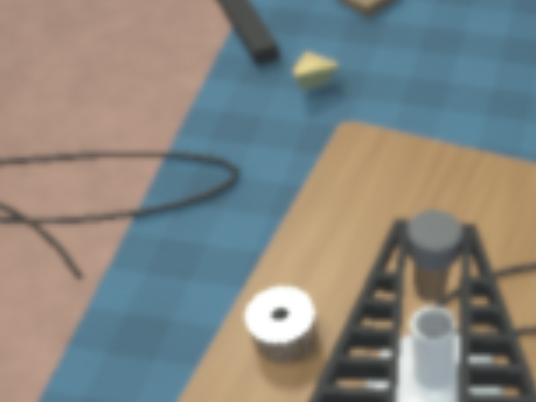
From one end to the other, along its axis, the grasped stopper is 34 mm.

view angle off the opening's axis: 36.8 degrees
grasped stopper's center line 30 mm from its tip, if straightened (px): (428, 236)
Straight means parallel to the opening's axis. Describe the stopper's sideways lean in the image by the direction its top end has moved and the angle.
Right, 3.8°
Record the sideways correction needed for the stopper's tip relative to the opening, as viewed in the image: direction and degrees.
Right, 3.8°
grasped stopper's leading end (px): (430, 290)
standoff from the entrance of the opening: 14 mm
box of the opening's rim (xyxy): [414, 309, 451, 338]
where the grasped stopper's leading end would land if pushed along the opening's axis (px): (430, 312)
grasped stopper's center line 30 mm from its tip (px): (434, 236)
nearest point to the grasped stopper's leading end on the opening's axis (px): (432, 302)
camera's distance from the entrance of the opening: 34.7 cm
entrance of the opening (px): (433, 323)
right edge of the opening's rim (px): (451, 323)
